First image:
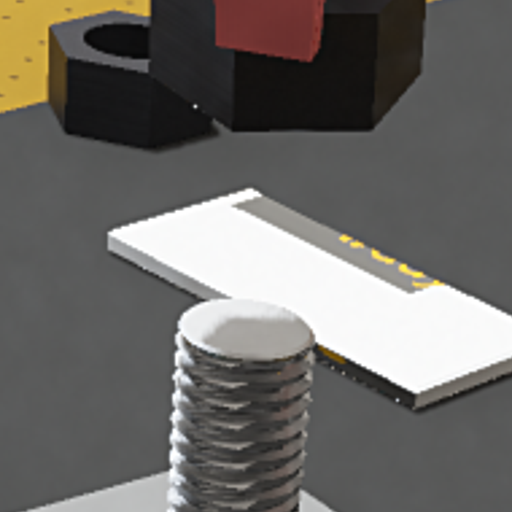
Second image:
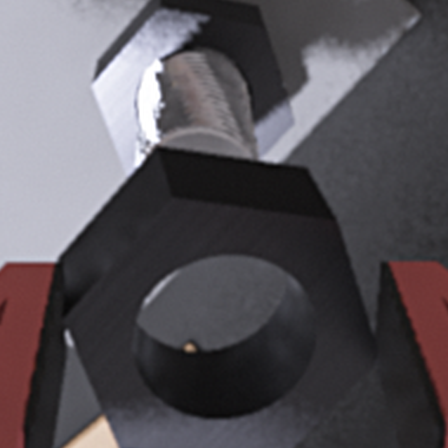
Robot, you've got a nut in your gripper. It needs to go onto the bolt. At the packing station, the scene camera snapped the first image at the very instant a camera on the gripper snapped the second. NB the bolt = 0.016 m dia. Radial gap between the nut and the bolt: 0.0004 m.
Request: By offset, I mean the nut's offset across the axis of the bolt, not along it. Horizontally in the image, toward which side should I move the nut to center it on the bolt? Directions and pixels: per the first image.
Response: The left.

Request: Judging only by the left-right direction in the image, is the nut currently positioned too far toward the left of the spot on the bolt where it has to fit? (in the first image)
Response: No

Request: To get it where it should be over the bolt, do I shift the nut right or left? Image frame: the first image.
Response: left

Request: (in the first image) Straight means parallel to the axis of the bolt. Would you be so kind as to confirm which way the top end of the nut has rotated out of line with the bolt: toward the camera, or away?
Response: Toward

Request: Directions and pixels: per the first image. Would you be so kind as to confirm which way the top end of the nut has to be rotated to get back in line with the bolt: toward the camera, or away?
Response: Away

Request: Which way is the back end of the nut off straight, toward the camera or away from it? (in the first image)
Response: Toward the camera, by 6.3°.

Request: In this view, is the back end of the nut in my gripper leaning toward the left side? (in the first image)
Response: Yes

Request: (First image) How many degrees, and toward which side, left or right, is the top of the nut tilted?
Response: 2.0 degrees, left
